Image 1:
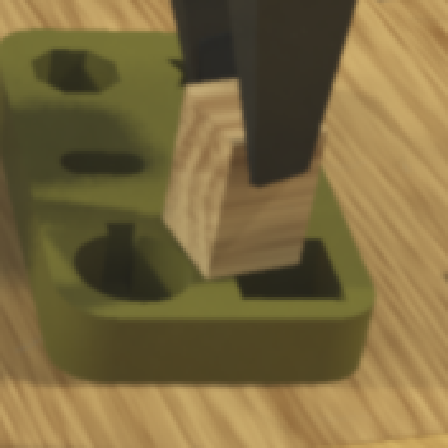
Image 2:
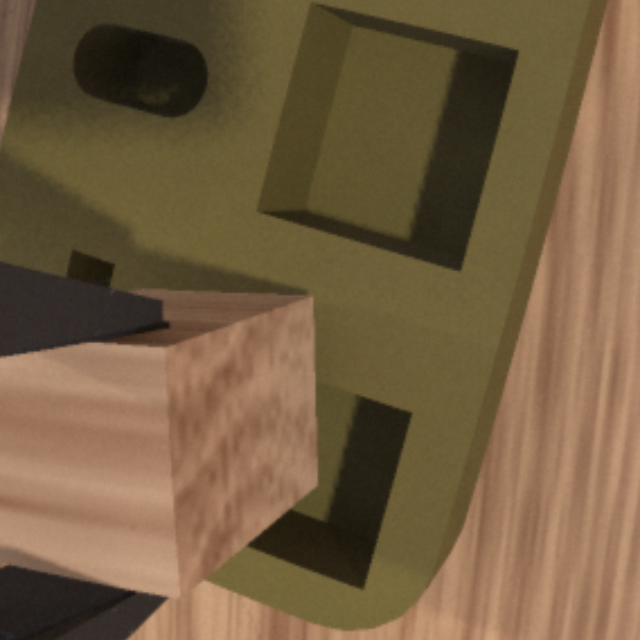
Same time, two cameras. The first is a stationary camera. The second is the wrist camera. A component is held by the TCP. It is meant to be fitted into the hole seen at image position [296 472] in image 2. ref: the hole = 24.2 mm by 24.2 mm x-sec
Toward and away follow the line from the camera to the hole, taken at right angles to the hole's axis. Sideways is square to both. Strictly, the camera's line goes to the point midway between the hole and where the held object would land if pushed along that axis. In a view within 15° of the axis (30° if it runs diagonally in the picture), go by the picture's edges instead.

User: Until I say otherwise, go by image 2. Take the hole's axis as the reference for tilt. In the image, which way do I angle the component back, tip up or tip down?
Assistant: Tip down
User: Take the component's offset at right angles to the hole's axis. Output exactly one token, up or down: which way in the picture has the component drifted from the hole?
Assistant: up
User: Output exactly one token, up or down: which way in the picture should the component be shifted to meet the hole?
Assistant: down
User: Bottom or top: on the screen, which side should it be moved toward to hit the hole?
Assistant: bottom
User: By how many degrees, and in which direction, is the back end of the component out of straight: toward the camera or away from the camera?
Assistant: 2°, away from the camera
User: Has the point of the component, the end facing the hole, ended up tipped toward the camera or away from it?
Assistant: Toward the camera
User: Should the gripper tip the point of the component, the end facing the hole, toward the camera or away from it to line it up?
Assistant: Away from it
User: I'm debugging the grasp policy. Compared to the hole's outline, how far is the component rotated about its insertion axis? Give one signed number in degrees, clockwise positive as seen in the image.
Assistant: -15°
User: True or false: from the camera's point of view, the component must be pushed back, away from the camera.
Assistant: False
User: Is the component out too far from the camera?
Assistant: Yes
